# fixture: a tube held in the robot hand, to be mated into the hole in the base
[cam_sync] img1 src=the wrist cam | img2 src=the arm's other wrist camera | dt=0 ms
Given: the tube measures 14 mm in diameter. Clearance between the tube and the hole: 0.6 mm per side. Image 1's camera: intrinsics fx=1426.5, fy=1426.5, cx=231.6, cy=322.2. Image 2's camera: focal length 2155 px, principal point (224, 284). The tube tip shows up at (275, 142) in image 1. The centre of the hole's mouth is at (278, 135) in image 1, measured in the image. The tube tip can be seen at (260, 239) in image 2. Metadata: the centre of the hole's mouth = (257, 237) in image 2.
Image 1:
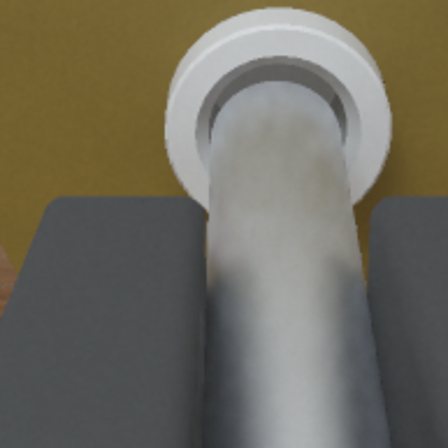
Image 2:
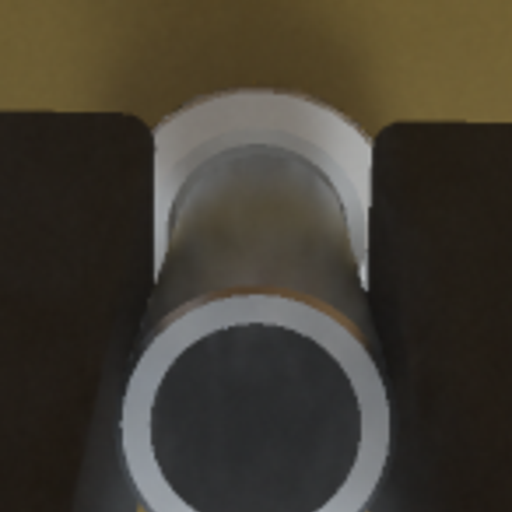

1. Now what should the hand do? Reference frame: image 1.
It's lined up and straight, so push it straight in.
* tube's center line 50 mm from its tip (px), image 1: (293, 405)
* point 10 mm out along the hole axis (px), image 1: (281, 174)
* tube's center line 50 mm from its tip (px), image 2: (257, 349)
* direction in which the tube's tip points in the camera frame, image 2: [0.02, -0.15, 0.99]
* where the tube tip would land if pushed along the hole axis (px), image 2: (261, 236)
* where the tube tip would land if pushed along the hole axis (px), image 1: (275, 135)
